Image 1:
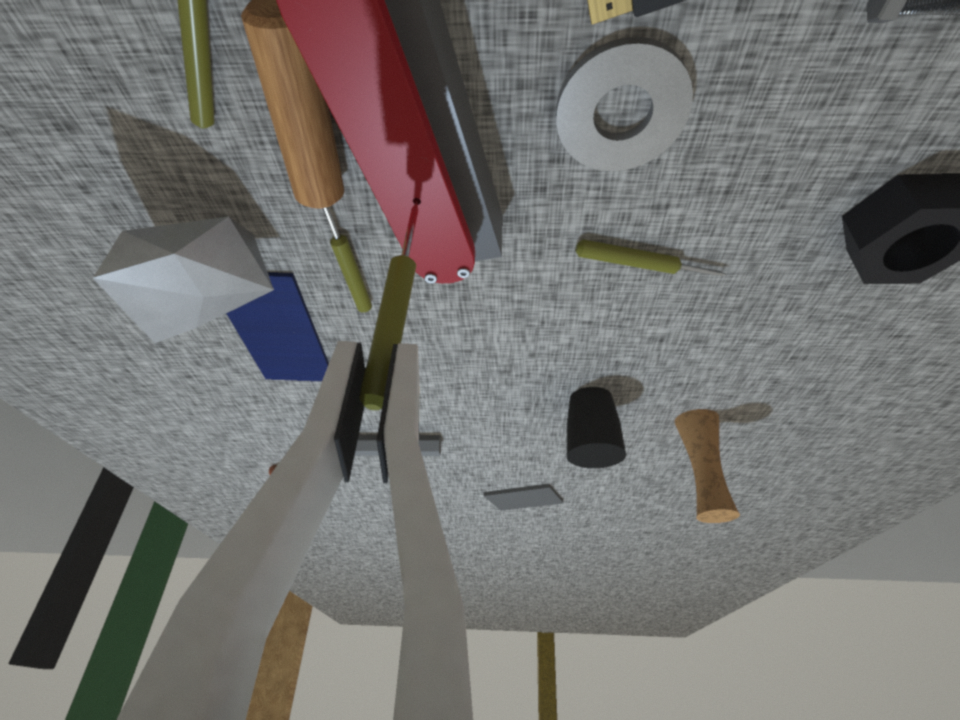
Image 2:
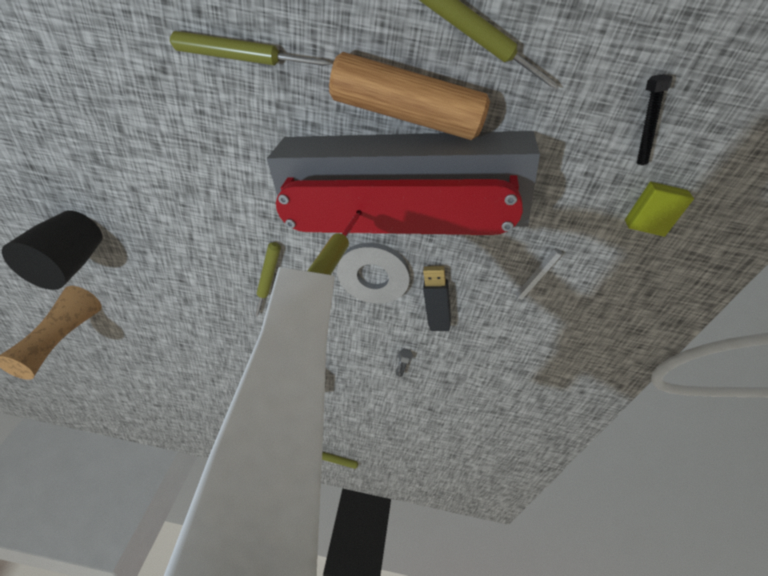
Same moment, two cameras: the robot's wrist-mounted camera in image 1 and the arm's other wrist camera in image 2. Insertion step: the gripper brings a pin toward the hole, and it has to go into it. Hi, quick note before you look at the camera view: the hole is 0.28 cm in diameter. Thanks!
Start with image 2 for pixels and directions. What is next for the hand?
Tilt the pin's rear end 7° right and 2° to the far side, pivoting on its leading end. Then push it straight in.
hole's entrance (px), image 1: (416, 201)
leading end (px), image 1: (416, 201)
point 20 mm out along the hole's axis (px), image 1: (409, 244)
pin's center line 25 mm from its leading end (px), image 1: (403, 263)
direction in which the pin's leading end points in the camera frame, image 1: [0.10, -0.87, 0.48]
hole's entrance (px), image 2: (359, 212)
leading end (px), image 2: (359, 212)
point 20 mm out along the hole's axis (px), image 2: (349, 238)
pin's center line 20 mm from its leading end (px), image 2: (344, 235)
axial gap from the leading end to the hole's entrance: 0.2 mm
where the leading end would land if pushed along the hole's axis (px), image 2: (359, 212)
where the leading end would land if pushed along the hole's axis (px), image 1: (416, 201)
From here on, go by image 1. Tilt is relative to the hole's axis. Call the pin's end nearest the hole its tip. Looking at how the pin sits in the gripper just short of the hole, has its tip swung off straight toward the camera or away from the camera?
Its tip has swung 7° toward the camera.
